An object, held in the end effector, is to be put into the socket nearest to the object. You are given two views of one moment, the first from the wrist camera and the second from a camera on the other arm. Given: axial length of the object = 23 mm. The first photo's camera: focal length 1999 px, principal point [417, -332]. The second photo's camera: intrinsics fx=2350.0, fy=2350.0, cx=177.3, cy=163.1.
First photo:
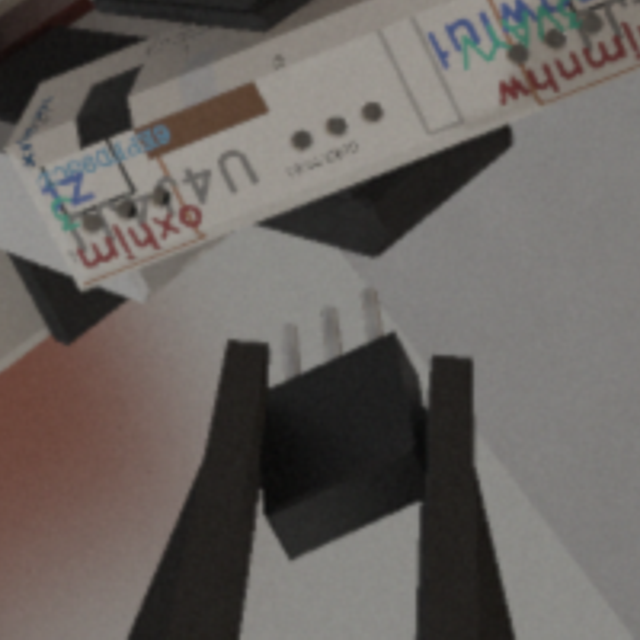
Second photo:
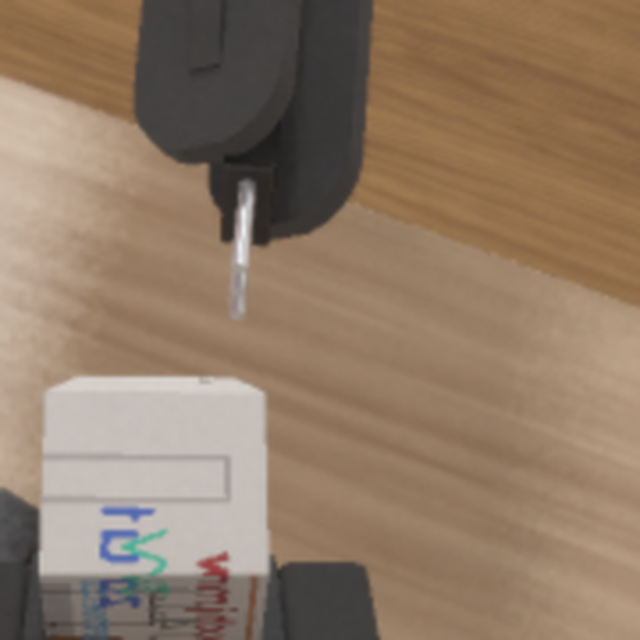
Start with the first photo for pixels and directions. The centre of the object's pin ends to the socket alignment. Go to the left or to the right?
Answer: Left
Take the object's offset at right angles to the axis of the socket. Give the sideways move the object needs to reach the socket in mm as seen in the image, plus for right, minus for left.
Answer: -2 mm
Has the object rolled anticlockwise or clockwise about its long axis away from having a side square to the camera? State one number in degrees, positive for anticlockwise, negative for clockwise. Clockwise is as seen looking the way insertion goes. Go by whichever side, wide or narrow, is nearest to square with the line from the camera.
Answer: 19
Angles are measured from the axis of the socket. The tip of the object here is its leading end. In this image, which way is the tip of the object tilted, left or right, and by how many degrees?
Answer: Left, 10 degrees
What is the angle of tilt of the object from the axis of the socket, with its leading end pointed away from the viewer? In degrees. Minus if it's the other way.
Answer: 0
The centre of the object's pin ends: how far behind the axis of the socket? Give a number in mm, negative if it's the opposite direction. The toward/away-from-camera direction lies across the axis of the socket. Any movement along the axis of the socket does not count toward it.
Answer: 5
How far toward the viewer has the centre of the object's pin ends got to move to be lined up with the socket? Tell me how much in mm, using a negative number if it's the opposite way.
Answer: 5
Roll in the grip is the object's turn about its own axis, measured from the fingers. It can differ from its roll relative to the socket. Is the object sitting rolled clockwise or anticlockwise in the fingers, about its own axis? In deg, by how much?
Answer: Anticlockwise, 28°
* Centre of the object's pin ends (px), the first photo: [329, 312]
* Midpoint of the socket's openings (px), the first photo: [337, 127]
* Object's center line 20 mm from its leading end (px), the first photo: [348, 475]
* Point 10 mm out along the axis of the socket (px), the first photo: [325, 180]
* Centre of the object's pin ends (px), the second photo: [237, 292]
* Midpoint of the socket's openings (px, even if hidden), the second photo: [169, 521]
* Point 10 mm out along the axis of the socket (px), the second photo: [170, 411]
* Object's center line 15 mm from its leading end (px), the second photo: [251, 159]
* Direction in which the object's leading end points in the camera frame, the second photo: [-0.10, 0.78, -0.62]
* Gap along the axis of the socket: 21 mm
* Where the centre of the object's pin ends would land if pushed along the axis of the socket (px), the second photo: [240, 516]
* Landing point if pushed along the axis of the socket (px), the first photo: [352, 187]
